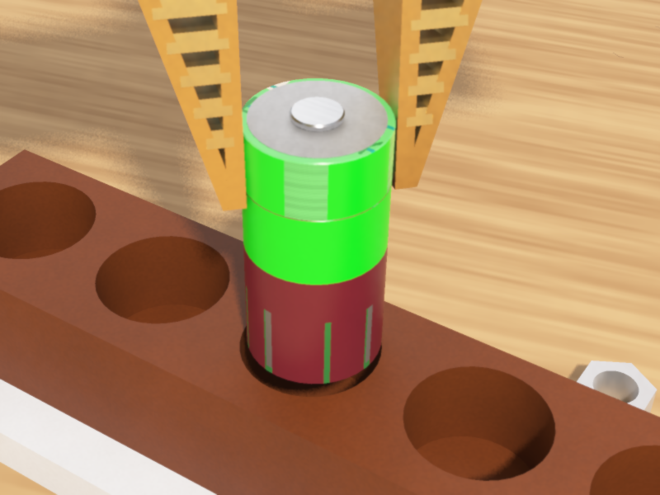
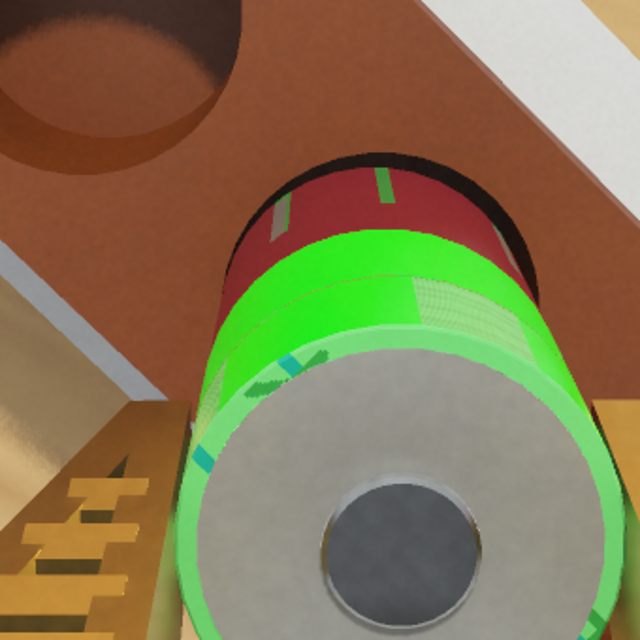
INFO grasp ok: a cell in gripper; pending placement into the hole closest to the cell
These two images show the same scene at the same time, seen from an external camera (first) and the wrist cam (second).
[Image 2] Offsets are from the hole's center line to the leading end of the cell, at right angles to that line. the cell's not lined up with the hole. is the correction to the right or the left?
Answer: to the right

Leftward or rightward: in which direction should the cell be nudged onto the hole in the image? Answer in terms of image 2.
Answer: Rightward

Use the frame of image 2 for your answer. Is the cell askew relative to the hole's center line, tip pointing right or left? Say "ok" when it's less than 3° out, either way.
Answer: ok
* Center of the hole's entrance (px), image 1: (310, 344)
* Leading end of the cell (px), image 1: (314, 336)
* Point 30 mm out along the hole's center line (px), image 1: (312, 223)
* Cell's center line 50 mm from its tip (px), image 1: (317, 117)
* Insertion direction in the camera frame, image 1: [-0.02, 0.78, 0.63]
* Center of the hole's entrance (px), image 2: (380, 309)
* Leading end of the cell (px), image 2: (373, 316)
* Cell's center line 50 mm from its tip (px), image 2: (400, 546)
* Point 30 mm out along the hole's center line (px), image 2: (395, 420)
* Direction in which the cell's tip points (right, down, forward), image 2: [0.00, -0.16, 0.99]
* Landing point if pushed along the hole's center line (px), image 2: (372, 309)
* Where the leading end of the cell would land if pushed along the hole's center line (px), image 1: (314, 344)
